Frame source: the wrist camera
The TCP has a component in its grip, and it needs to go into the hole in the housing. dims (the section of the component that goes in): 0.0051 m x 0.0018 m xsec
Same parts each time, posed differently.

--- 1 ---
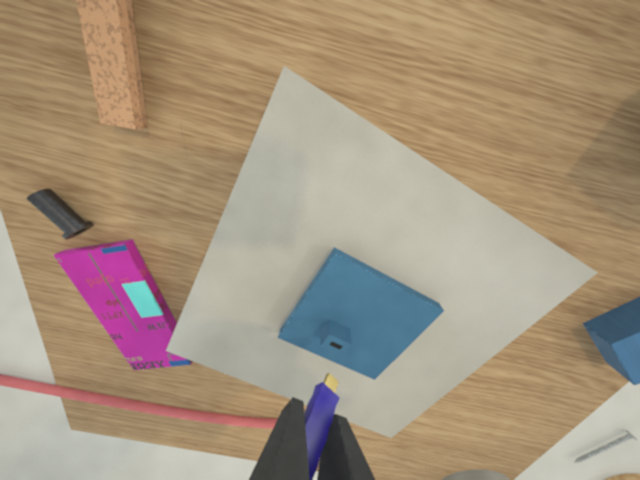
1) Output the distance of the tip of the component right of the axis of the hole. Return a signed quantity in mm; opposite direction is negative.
-1.7
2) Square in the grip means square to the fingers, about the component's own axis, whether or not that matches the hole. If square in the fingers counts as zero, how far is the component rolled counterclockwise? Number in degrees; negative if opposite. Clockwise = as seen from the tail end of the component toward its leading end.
-7
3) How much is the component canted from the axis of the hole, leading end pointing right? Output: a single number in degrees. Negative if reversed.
21
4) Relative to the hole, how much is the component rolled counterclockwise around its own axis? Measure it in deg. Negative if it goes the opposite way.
-8
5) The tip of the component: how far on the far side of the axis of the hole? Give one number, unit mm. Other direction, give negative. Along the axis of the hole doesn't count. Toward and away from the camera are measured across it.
-1.1
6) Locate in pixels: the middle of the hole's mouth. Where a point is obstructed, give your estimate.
(336, 345)

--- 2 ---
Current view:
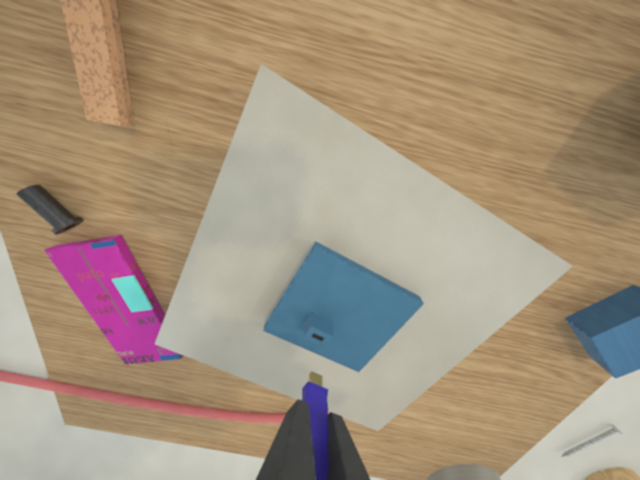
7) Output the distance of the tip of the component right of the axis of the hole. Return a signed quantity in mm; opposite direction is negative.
0.0
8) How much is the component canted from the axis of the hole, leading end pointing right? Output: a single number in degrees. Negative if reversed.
0
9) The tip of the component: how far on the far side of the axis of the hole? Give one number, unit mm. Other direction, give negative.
0.0
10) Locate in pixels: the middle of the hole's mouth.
(317, 337)

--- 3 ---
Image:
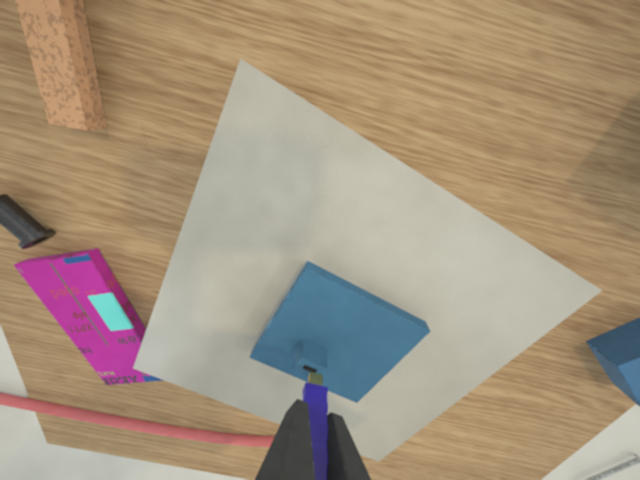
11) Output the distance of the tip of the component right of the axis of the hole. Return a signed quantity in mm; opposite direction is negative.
2.6
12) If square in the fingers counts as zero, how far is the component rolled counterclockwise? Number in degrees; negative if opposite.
13
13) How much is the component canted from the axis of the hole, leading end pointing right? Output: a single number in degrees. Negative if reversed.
-1
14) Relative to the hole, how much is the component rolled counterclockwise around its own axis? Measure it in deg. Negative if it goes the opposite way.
13
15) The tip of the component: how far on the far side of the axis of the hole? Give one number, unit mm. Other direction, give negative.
-1.9
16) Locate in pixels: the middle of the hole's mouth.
(309, 369)

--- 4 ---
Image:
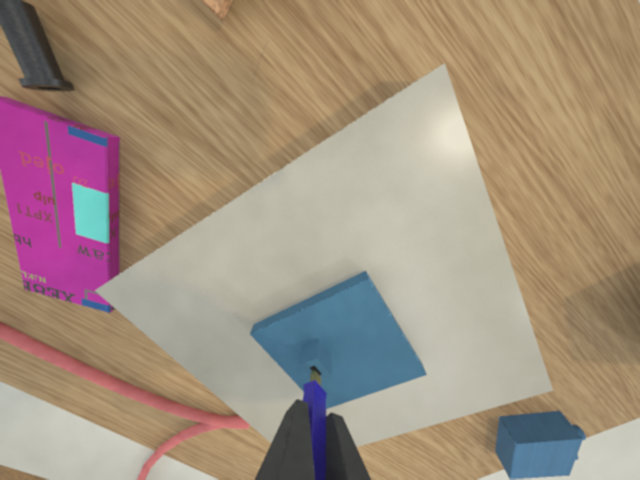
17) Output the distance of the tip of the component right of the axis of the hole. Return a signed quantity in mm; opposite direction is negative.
0.2
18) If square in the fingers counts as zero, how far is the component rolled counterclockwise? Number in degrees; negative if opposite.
-29
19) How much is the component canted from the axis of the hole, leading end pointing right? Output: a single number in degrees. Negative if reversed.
0
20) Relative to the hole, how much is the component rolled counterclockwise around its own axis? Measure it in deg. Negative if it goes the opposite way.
0
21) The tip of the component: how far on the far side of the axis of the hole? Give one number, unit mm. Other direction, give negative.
0.1
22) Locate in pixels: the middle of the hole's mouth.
(315, 370)

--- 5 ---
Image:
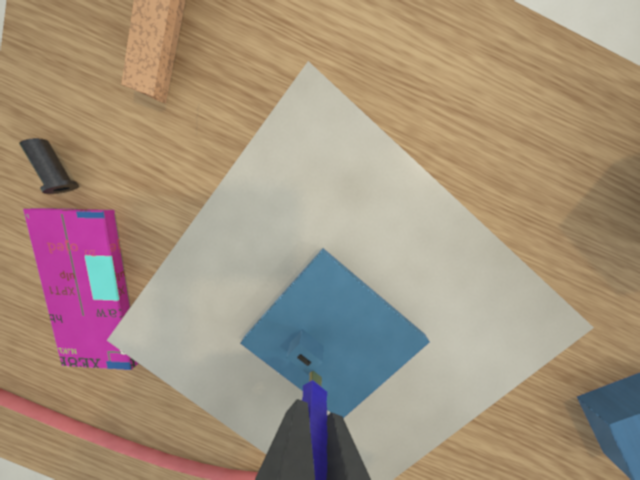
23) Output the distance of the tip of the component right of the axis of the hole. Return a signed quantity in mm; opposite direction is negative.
5.1
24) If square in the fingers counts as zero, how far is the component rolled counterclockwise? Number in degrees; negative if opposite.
-19
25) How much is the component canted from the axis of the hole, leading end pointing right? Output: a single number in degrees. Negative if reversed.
-3
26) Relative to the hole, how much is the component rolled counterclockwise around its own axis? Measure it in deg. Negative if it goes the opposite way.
-8
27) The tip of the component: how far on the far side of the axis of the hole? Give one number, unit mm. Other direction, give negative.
5.1
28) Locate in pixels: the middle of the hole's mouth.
(304, 359)
